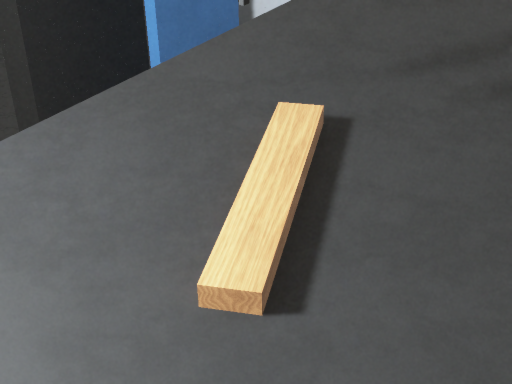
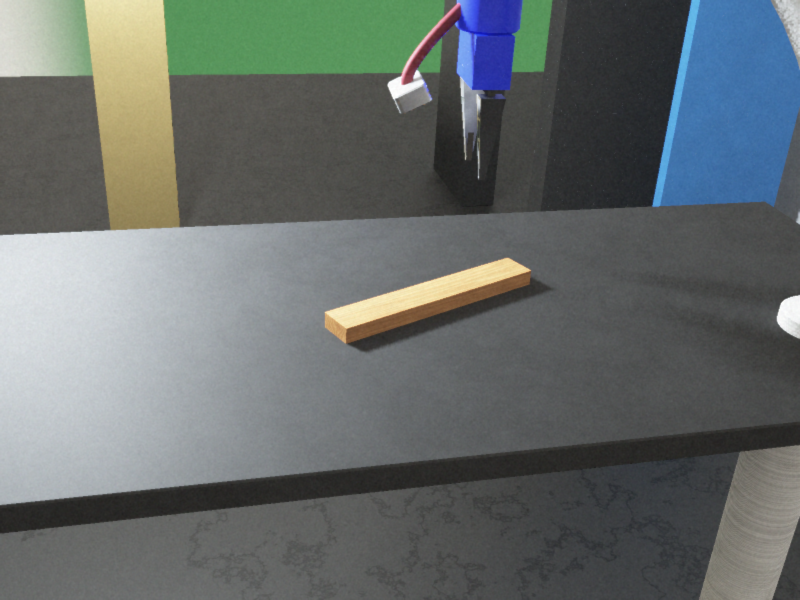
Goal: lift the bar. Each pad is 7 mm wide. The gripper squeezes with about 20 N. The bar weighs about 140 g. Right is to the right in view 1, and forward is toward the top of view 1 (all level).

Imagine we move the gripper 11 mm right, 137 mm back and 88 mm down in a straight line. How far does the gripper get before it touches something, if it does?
All the way
